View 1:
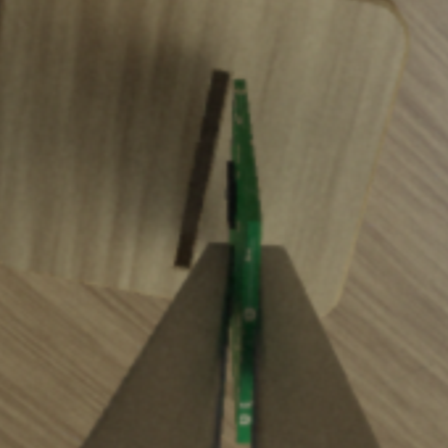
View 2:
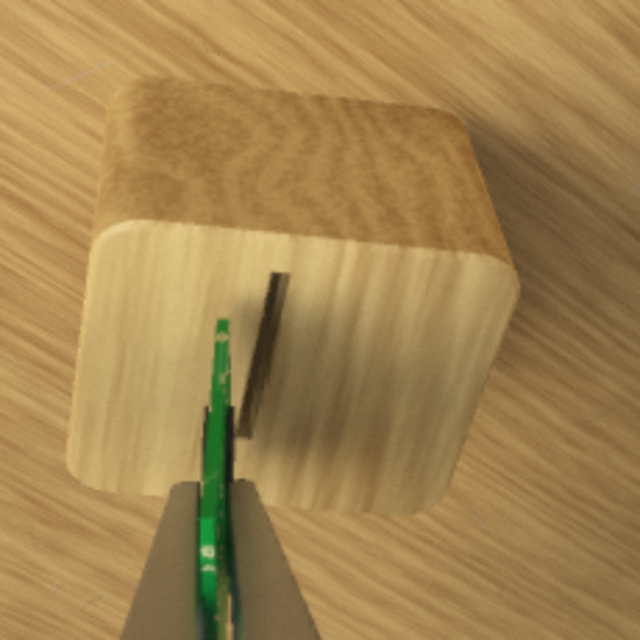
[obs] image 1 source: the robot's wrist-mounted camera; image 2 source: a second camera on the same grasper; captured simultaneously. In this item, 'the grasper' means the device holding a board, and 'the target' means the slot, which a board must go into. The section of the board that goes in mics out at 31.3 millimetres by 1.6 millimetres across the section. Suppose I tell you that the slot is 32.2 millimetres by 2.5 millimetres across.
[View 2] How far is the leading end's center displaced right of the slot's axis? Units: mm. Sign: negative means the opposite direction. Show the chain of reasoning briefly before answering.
Leading end at [225, 415], slot at [261, 362]
Gap along the axis ≈ 6.9 mm
Pushed straight in, it lands at [224, 374]
Its miss has a component of 38.1 px left
Scale that way ≈ 7.25 px/mm
Offset = 38.1 / 7.25 = 5.3 mm
Answer: -5.3
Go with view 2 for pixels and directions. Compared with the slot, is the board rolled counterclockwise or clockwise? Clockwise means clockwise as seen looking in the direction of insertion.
counterclockwise
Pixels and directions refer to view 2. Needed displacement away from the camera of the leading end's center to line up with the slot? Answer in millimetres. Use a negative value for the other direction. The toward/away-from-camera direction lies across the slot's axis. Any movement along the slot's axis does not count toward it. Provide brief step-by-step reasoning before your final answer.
View 2: leading end at [225, 415], slot at [261, 362]
View 1: leading end at [235, 179], slot at [200, 174]
Let g be the gap along the axis, d the offset away from view 2's camera, and s the offset to the right in view 2
s ≈ -5.3 mm
In view 2 it looks 6.5 mm out along the axis: 0.74 g + 0.67 d + 0.01 s = 6.5
In view 1 it looks 0.0 mm out along the axis: 0.39 g - 0.91 d + 0.13 s = 0.0
Solving: g = 6.9 mm, d = 2.2 mm
Answer: -2.2
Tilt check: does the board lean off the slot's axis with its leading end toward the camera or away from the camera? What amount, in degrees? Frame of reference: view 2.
away, 9°
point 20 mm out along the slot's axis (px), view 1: [191, 235]
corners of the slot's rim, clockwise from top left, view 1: [213, 69], [230, 73], [189, 270], [173, 266]
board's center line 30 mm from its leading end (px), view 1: [247, 324]
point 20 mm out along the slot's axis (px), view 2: [270, 490]
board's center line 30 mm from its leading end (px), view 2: [212, 612]
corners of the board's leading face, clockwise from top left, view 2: [217, 317], [229, 317], [233, 508], [221, 507]
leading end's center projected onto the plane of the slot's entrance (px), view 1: [236, 160]
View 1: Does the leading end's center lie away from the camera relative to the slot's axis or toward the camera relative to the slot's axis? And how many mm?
toward, 2.7 mm
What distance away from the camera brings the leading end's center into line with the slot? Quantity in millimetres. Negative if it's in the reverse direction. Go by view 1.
2.7
